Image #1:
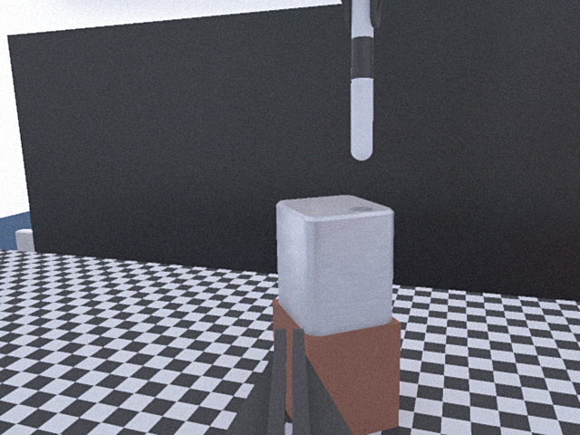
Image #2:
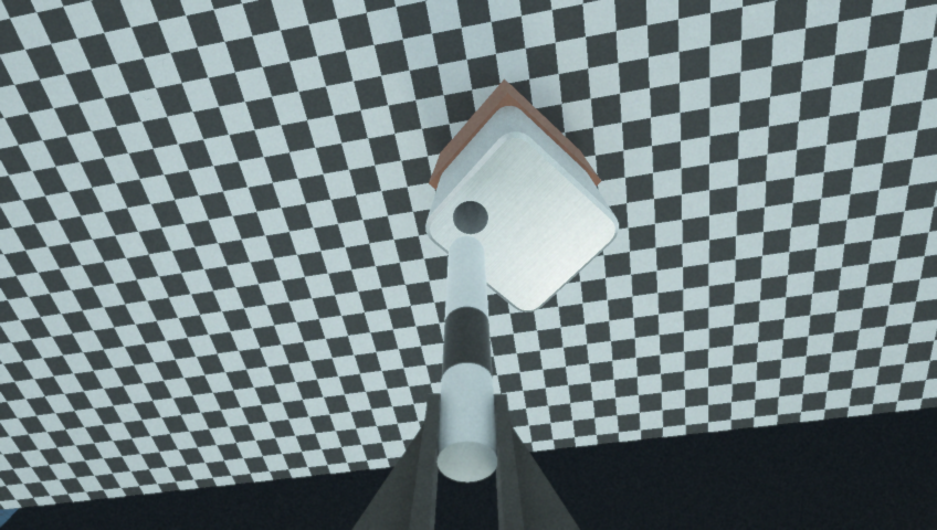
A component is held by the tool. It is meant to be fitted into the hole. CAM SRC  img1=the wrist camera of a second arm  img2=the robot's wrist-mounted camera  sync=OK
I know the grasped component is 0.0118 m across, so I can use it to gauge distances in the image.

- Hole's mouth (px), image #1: (360, 209)
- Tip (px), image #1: (361, 160)
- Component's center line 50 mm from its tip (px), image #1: (362, 68)
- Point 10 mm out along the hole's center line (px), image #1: (360, 191)
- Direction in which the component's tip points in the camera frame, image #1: [0.00, 1.00, 0.08]
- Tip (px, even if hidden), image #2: (466, 245)
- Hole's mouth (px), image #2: (470, 217)
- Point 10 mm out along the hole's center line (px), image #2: (469, 226)
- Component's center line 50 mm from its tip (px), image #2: (466, 339)
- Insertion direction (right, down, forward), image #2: [0.04, -0.42, 0.91]
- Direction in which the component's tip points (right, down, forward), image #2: [-0.01, -0.51, 0.86]
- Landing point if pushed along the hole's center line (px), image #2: (469, 217)
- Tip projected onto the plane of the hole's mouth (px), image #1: (361, 209)
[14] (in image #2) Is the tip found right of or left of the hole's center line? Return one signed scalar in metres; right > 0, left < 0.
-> -0.0004
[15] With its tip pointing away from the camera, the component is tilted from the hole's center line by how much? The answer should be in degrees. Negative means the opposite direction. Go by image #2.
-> -6
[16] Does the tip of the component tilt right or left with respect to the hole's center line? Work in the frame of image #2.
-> Left
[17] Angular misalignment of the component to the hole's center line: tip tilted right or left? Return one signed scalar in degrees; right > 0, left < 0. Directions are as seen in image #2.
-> -3
